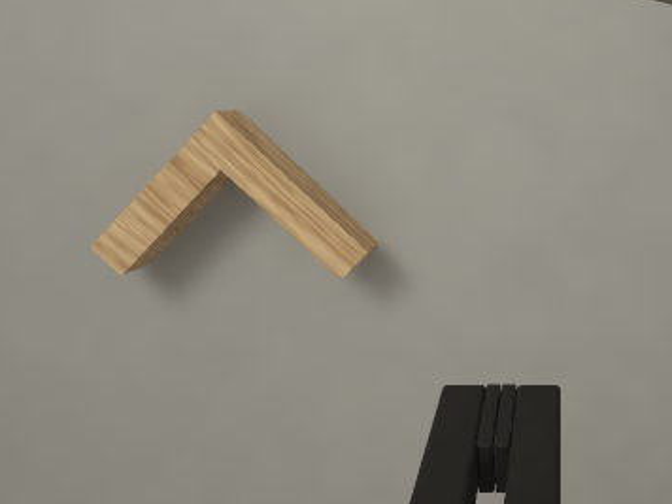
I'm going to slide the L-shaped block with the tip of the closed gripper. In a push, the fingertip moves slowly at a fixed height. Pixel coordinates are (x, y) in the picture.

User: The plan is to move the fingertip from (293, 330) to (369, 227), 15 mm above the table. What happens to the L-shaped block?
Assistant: It slides, and turns counterclockwise by about 20° (seen from above).
